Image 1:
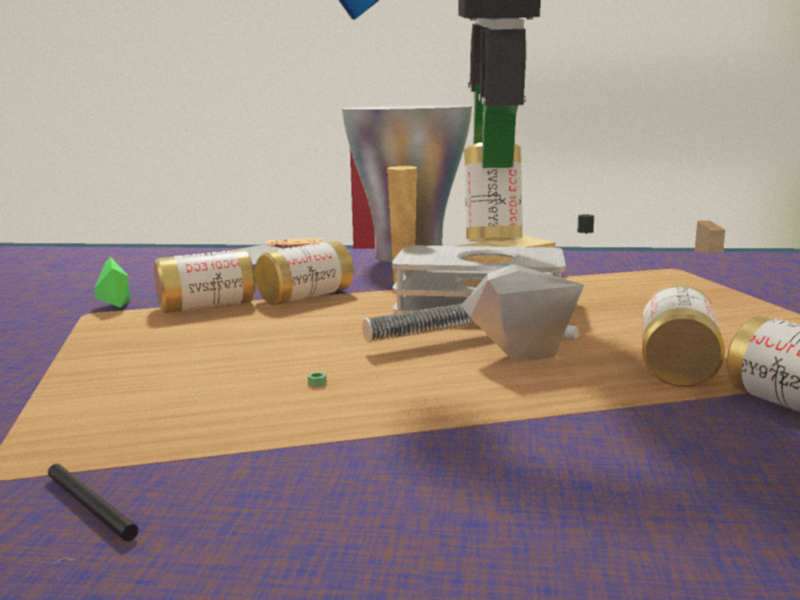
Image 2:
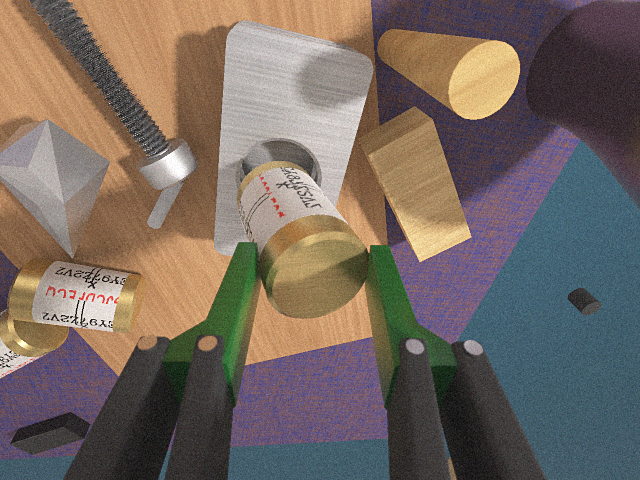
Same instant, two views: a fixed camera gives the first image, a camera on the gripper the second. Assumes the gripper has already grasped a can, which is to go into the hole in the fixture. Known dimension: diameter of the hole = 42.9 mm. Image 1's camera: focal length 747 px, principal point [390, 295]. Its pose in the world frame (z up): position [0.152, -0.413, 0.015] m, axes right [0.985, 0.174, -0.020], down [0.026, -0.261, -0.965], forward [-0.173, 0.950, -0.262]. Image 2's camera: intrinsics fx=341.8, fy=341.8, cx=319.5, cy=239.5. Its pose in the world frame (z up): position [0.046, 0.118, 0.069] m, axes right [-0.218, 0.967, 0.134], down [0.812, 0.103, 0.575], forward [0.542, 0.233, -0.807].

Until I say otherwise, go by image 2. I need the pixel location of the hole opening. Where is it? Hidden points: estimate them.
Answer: [279, 180]

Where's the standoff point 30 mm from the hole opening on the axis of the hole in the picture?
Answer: [281, 207]

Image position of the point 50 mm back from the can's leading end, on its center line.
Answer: [305, 251]

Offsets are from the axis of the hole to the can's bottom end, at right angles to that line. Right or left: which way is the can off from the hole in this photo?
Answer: It's off to the left.

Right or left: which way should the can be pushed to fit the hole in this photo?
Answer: It should be pushed to the right.

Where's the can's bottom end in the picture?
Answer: [275, 197]

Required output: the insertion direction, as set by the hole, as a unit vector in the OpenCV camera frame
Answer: [-0.13, -0.57, 0.81]

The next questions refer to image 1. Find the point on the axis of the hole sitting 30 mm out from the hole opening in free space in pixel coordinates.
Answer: [488, 216]

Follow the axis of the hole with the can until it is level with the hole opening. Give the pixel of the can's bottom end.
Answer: [494, 256]

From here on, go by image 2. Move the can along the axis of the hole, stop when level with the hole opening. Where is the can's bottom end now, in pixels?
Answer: [275, 187]

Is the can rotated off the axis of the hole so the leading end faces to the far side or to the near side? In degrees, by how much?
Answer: 0°

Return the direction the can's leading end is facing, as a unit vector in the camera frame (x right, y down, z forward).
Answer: [-0.34, -0.55, 0.76]

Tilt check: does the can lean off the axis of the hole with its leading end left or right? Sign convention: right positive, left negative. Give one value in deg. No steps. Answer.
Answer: -12

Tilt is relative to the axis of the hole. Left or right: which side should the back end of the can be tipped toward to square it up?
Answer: Left

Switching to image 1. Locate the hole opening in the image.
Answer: [487, 256]

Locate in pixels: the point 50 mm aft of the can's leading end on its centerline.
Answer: [492, 173]

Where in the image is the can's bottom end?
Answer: [494, 241]

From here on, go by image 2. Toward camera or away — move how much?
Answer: 4.1 mm toward the camera.

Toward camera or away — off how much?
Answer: 4.1 mm away from the camera.

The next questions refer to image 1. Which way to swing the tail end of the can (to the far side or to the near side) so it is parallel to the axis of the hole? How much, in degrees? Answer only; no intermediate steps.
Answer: near side, 12°

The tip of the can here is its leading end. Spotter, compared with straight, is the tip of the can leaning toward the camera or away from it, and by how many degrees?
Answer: Toward the camera, 12°
